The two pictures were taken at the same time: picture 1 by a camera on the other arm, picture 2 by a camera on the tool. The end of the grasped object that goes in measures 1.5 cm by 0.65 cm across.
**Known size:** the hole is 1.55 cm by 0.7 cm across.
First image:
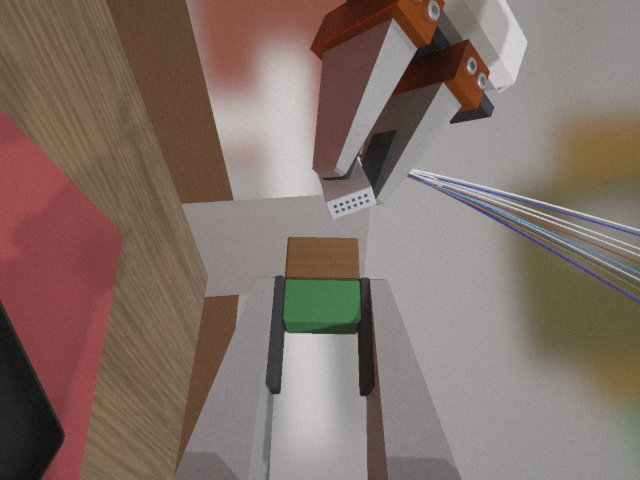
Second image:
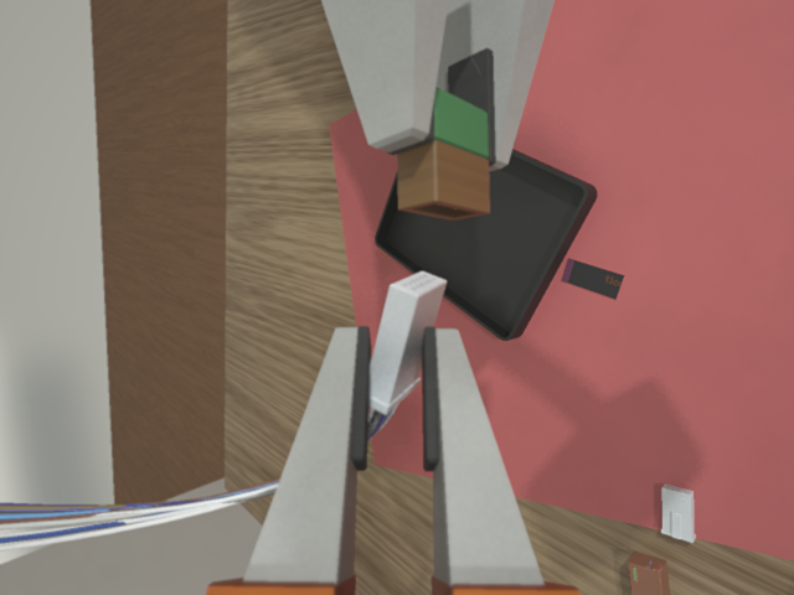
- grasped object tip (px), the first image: (351, 203)
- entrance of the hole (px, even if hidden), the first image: (322, 247)
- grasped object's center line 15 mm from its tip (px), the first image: (344, 184)
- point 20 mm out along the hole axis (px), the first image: (324, 192)
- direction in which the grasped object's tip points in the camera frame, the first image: [0.09, 0.53, -0.84]
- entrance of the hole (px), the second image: (445, 211)
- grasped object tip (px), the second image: (420, 282)
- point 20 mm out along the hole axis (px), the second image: (447, 300)
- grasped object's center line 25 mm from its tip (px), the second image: (393, 380)
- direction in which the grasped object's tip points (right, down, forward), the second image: [0.23, -0.90, -0.37]
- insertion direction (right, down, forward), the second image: [-0.02, -1.00, 0.03]
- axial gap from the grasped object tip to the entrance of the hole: 0.0161 m
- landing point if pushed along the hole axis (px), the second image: (418, 206)
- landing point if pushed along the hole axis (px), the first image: (352, 248)
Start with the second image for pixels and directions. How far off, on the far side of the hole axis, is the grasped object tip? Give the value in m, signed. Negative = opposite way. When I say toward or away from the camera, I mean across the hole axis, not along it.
-0.0064
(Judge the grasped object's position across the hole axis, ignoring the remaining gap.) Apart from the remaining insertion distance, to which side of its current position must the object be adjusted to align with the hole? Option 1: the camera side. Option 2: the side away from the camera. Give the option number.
2
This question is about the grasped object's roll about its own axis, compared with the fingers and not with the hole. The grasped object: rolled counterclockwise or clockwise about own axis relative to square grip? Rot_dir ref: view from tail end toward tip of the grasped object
counterclockwise
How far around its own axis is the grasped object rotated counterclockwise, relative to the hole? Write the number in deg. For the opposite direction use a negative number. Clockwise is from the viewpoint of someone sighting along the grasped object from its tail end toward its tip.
-19
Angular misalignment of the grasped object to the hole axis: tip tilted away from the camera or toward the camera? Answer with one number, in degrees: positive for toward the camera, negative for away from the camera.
23
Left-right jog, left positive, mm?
-5.8 mm
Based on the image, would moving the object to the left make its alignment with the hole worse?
Yes
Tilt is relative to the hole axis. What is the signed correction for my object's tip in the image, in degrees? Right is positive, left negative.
-16°
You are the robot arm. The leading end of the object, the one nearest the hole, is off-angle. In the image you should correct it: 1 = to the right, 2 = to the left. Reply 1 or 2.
2
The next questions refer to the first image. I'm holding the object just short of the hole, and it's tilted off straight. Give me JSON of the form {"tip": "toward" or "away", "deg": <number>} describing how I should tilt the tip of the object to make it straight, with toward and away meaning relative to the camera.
{"tip": "away", "deg": 27}
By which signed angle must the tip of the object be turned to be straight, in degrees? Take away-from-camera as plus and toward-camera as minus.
+27°
